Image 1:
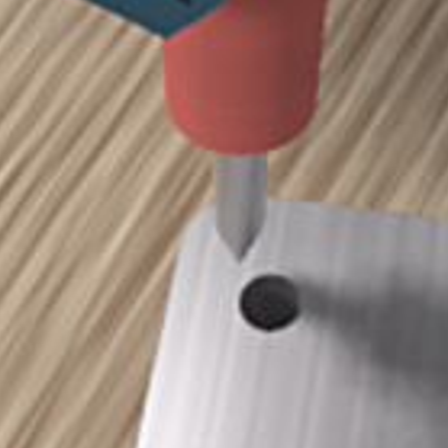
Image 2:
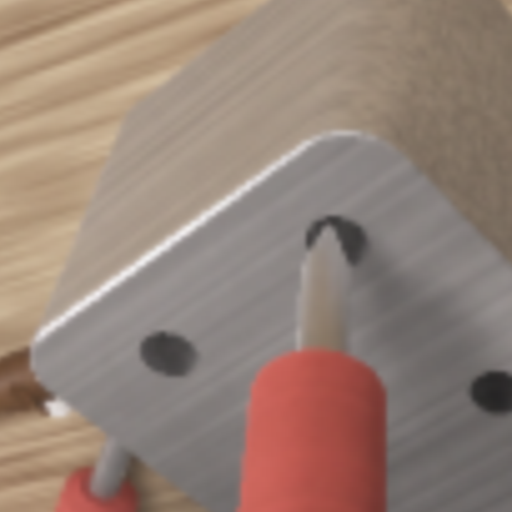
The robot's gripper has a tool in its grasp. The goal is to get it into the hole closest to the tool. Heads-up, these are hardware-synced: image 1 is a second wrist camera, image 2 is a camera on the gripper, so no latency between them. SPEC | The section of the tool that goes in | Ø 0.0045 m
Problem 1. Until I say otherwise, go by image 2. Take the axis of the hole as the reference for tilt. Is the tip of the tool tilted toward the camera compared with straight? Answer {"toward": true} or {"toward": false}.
{"toward": false}
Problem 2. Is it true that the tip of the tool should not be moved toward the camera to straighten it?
No
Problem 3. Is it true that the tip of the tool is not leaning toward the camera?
Yes
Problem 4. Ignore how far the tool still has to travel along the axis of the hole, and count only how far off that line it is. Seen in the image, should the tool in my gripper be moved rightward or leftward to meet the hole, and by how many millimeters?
Rightward, 1.1 mm
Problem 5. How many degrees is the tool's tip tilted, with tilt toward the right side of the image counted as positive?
-6°
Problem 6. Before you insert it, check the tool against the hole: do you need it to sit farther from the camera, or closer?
Farther
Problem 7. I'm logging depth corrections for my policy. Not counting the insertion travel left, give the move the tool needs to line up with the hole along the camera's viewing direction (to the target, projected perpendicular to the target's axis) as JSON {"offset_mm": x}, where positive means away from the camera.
{"offset_mm": 4.0}
